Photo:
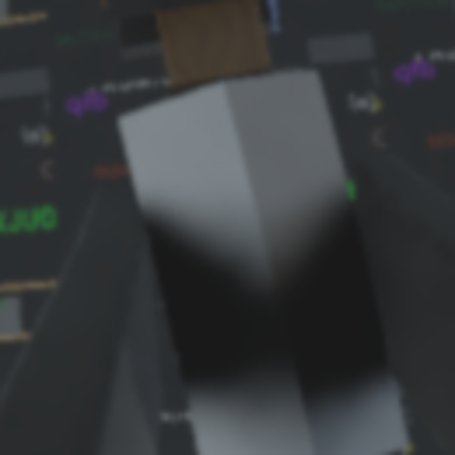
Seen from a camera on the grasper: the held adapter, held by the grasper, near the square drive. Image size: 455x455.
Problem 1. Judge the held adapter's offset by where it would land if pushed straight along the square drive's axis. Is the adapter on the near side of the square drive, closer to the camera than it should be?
Yes
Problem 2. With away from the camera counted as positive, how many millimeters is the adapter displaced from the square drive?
-5 mm
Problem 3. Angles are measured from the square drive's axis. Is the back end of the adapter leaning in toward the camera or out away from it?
away
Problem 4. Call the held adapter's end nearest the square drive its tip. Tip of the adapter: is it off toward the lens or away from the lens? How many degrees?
Toward the lens, 3°
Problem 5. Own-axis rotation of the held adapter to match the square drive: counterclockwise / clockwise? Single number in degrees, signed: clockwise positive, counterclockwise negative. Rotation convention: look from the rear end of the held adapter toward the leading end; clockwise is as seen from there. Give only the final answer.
-3
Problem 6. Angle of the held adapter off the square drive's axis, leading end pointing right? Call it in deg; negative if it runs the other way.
-4
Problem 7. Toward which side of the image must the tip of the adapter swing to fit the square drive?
Right
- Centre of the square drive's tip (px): (221, 88)
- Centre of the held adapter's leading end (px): (215, 104)
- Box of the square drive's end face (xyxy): [170, 67, 271, 108]
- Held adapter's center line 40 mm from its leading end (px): (292, 420)
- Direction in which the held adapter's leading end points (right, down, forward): [-0.23, -0.97, 0.08]
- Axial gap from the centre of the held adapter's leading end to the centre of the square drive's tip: 3 mm
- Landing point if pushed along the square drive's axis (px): (210, 81)
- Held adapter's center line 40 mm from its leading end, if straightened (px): (271, 426)
